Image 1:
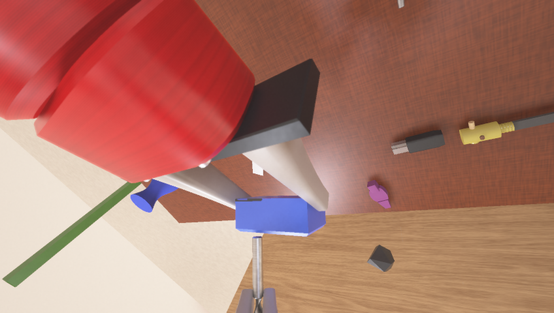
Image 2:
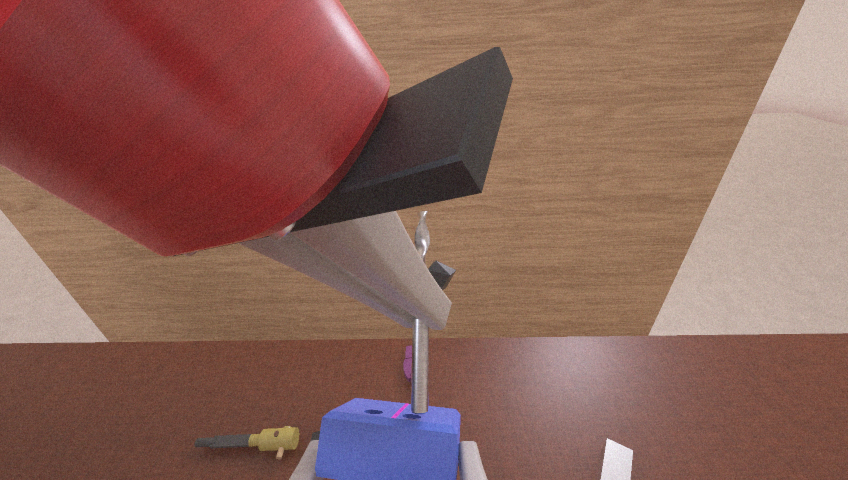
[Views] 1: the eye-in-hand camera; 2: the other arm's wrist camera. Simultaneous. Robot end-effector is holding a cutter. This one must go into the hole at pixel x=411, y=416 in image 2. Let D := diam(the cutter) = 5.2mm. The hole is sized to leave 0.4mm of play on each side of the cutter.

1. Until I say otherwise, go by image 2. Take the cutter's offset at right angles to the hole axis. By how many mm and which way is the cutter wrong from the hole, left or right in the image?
2.2 mm right

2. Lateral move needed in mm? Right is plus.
-2.2 mm

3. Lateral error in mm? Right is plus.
2.2 mm

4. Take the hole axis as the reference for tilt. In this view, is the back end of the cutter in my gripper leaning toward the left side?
Yes

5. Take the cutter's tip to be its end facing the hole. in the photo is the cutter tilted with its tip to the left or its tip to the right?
right

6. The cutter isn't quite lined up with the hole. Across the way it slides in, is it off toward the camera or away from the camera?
toward

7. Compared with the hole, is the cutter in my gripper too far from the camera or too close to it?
It's too close to the camera.

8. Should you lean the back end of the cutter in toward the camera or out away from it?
away

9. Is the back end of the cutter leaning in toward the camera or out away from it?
toward
